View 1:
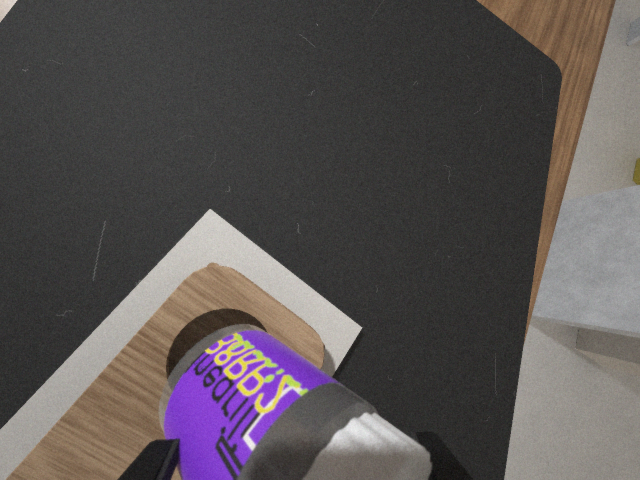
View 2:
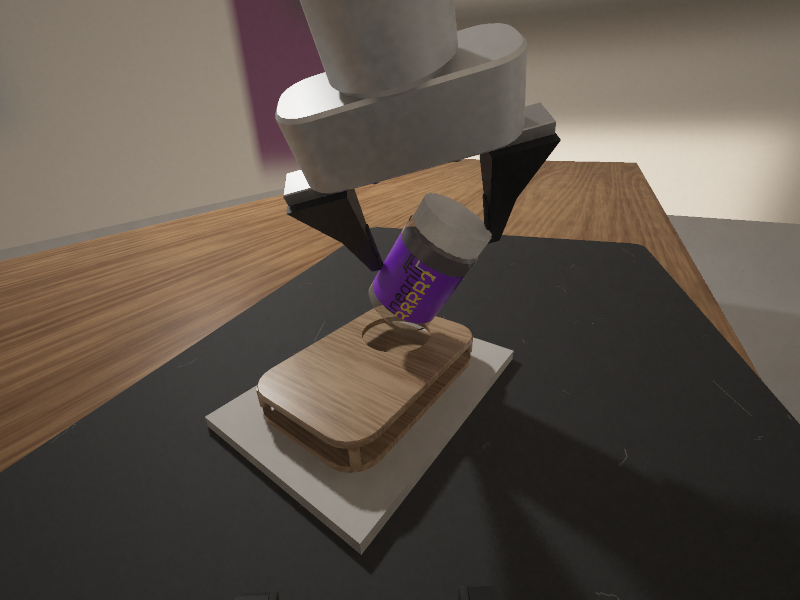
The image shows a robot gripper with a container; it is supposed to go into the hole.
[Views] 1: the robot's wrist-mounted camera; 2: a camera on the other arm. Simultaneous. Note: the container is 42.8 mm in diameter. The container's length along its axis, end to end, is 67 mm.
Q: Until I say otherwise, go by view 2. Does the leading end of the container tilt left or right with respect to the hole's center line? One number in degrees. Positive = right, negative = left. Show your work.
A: Leading end at (398, 306)
50 mm back along its center line: (441, 242)
If it were straight, that would be at (396, 226)
The difference has a component of 43.1 px right
At about 1.82 px/mm, that's 43.1 / 1.82 = 23.7 mm
Its tail end leans asin(23.7 / 50) = 28° that way, so its leading end points left
=> -28
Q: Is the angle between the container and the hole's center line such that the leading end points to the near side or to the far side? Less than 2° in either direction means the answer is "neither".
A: Far side
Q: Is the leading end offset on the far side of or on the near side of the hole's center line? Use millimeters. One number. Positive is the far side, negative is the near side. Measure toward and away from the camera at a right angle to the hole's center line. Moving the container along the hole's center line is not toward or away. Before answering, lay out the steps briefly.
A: View 2: leading end at (398, 306), hole at (396, 333)
View 1: leading end at (224, 379), hole at (222, 359)
Let g be the gap along the axis, d the offset away from view 2's camera, and s the offset to the right in view 2
s ≈ 2.2 mm
In view 2 it looks 16.3 mm out along the axis: 0.86 g + 0.52 d = 16.3
In view 1 it looks 6.5 mm out along the axis: 0.32 g - 0.93 d - 0.18 s = 6.5
Solving: g = 19.4 mm, d = -0.7 mm
=> -0.7
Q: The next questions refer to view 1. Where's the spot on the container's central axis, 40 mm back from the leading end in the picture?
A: (291, 459)
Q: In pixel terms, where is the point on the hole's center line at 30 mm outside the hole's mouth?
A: (214, 391)
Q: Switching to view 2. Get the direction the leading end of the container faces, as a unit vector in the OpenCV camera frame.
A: [-0.46, 0.70, 0.55]
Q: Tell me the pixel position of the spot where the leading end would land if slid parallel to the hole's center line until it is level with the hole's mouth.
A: (399, 333)
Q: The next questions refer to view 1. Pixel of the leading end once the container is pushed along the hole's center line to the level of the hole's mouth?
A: (227, 360)
